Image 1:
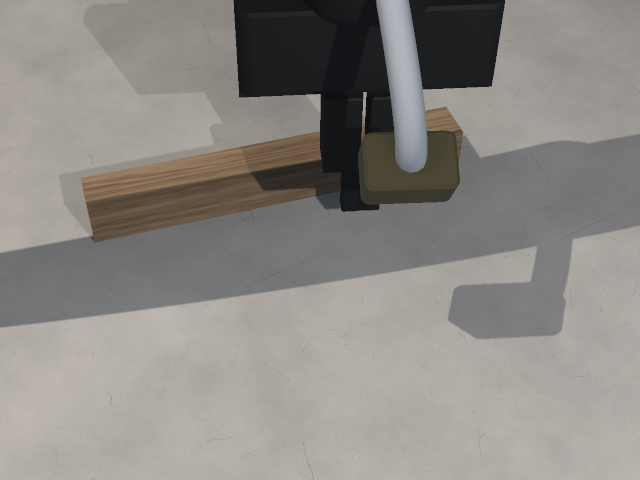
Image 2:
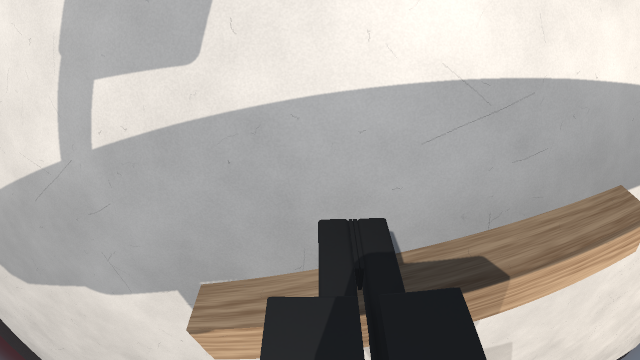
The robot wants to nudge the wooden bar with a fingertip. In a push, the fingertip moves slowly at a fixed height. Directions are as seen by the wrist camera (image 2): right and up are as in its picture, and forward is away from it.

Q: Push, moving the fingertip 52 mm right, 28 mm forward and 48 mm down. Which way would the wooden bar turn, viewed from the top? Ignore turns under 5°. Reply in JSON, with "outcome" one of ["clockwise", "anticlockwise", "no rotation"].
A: {"outcome": "anticlockwise"}

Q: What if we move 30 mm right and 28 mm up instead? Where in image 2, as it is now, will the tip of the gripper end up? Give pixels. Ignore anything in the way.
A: (441, 144)

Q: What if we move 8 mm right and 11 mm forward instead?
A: (371, 225)
